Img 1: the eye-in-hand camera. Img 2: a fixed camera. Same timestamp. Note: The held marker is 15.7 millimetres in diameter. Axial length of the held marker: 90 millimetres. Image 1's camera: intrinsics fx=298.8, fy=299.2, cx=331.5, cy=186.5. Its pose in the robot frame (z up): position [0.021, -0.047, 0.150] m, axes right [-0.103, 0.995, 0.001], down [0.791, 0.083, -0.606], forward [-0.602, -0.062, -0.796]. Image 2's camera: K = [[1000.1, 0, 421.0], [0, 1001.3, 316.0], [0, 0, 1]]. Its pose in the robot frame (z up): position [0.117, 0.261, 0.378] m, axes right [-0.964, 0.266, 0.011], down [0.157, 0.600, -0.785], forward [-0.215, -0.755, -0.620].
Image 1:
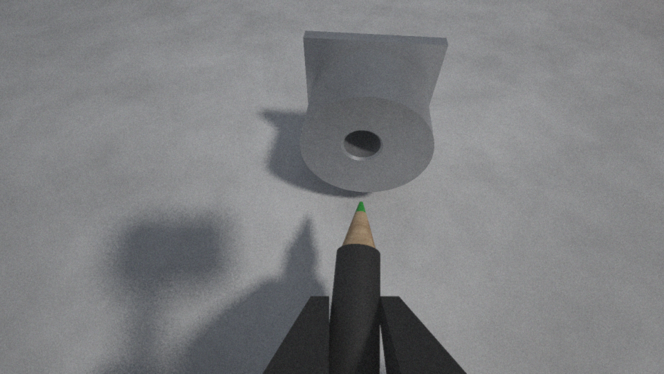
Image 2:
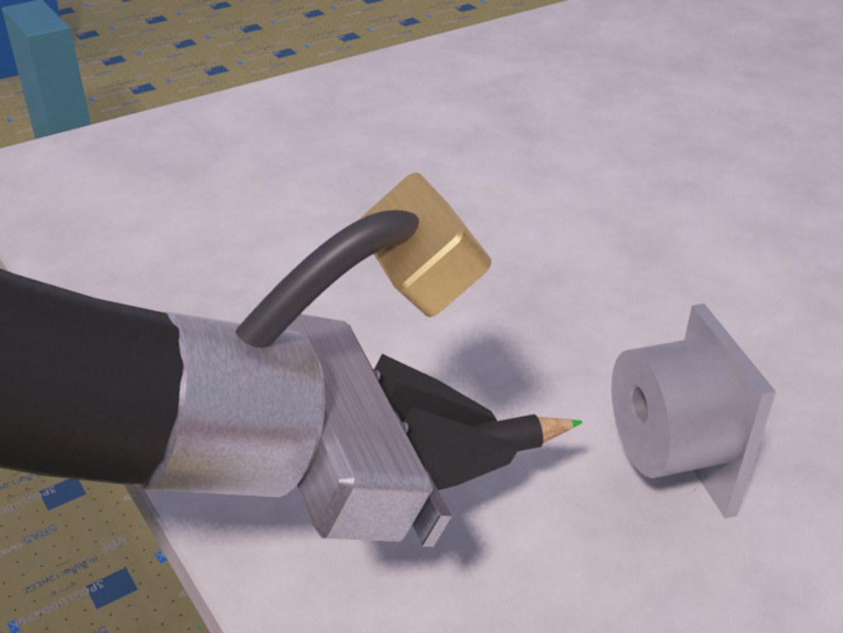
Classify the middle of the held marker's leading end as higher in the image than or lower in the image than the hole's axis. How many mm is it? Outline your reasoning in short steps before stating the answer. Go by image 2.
Leading end at [581, 421], hole at [638, 404]
Gap along the axis ≈ 29.0 mm
Pushed straight in, it lands at [638, 410]
Its miss has a component of 5.9 px down in the image
Scale that way ≈ 2.14 px/mm
Offset = 5.9 / 2.14 = 2.8 mm
So: Lower, 2.8 mm

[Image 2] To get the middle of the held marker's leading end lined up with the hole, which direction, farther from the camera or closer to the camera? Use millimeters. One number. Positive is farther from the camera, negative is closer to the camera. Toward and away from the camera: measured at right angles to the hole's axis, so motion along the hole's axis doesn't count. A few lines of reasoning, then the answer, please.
Image 2: leading end at [581, 421], hole at [638, 404]
Image 1: leading end at [361, 202], hole at [361, 146]
Let g be the gap along the axis, d the offset away from image 2's camera, and s the offset downward in image 2
s ≈ 2.8 mm
In image 2 it looks 27.1 mm out along the axis: 0.92 g + 0.4 d = 27.1
In image 1 it looks 1.1 mm across the axis (right is positive): -0.71 d + 0.71 s = 1.1
Solving: g = 28.9 mm, d = 1.3 mm
So: -1.3

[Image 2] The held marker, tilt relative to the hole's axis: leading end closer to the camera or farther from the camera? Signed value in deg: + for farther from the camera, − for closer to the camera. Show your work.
Leading end at [581, 421]
30 mm back along its center line: [521, 433]
If it were straight, that would be at [521, 433]
The difference has a component of 0.0 px closer to the camera
At about 0.63 px/mm, that's 0.0 / 0.63 = 0.0 mm
Its back end leans asin(0.0 / 30) = 0° that way
So: 0
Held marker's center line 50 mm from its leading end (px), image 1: [353, 339]
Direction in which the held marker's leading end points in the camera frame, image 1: [0.10, -0.79, 0.60]
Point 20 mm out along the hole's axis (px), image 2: [599, 412]
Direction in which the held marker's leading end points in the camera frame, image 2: [0.96, -0.16, 0.22]
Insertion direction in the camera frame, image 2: [0.96, -0.16, 0.22]
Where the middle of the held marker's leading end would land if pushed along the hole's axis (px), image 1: [363, 150]
